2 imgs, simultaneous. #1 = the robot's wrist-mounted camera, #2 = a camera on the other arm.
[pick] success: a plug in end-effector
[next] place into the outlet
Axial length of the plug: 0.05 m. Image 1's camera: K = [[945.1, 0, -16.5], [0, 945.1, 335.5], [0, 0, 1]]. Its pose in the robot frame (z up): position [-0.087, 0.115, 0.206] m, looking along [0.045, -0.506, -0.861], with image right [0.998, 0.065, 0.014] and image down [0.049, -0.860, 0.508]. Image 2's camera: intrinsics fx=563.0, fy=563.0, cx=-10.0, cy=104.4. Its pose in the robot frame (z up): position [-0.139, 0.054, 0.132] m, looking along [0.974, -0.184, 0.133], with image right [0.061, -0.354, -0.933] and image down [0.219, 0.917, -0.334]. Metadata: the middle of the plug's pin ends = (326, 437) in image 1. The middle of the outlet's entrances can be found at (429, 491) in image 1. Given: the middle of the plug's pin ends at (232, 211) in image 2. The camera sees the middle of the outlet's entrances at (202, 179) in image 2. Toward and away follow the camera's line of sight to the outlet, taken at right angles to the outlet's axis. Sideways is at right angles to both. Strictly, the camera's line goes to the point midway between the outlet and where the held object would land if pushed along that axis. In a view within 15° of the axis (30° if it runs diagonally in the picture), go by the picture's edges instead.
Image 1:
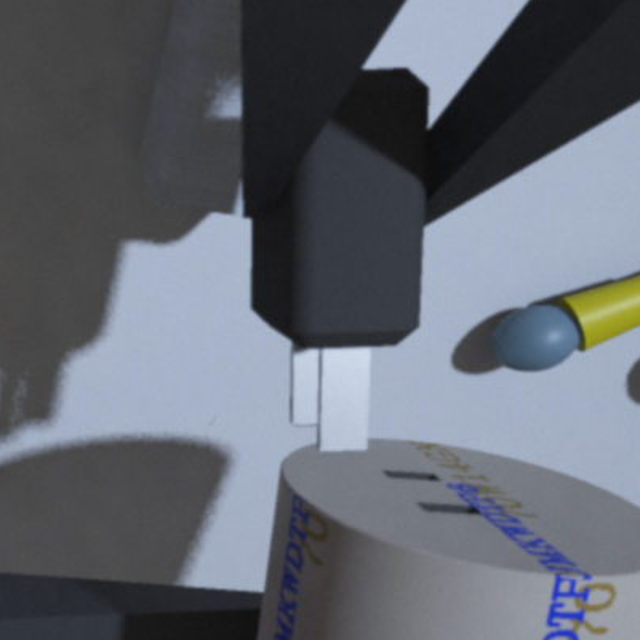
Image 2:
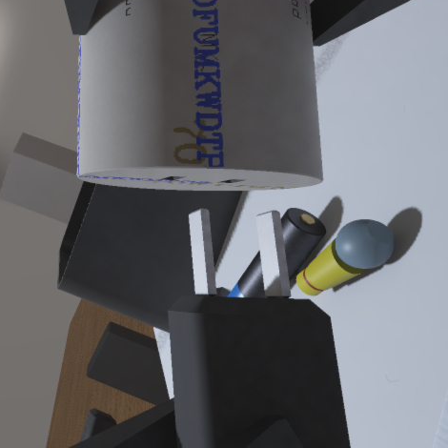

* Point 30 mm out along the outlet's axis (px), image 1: (463, 287)
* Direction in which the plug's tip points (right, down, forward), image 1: [0.05, 0.98, 0.19]
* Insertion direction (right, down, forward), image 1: [-0.06, 0.97, 0.22]
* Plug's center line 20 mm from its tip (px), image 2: (245, 327)
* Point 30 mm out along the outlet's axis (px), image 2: (206, 327)
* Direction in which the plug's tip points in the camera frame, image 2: [0.03, -0.95, 0.32]
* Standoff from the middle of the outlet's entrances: 7.3 mm
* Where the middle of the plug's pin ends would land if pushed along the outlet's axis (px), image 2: (231, 172)
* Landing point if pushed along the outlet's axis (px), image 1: (319, 485)
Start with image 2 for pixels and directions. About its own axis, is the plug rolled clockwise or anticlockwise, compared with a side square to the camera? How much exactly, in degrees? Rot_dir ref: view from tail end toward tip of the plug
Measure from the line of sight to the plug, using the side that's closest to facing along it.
23 degrees clockwise
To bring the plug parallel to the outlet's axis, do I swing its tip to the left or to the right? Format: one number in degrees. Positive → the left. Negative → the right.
-3
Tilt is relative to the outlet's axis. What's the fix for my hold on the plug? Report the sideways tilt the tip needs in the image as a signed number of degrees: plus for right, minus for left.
3°
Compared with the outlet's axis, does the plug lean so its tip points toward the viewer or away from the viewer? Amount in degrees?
5 degrees away
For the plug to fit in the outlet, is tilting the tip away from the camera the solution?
No
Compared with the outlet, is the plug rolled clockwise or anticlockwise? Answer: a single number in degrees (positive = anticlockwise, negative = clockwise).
0
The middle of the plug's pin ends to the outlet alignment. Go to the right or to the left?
Left
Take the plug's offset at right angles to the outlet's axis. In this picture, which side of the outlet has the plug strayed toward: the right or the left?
It has strayed toward the right.
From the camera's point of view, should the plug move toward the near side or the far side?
Toward the far side.
